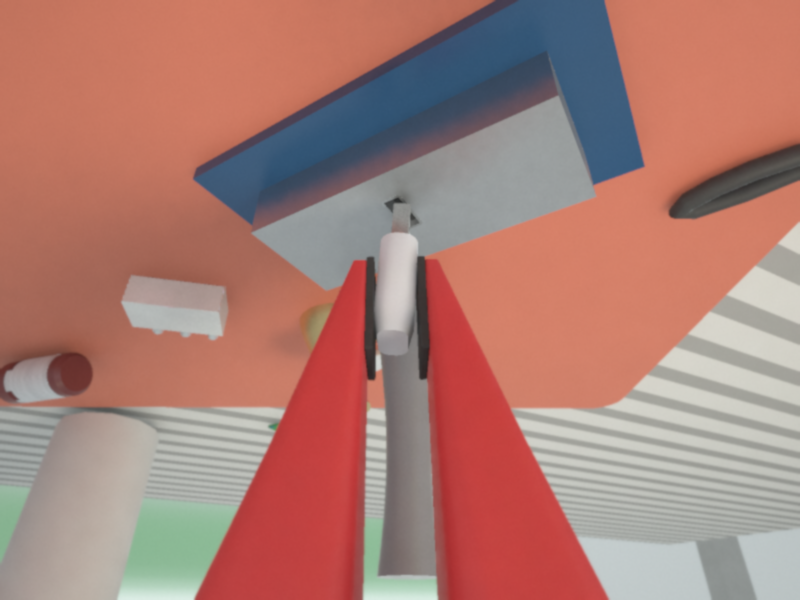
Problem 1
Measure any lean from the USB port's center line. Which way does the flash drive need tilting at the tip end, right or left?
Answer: Left

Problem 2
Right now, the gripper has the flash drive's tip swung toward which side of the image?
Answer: Right

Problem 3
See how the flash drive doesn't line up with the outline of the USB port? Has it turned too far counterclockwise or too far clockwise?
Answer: clockwise

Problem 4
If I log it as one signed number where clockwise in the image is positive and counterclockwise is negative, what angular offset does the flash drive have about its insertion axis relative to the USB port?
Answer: 31°

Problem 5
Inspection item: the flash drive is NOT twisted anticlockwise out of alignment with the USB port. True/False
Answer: True
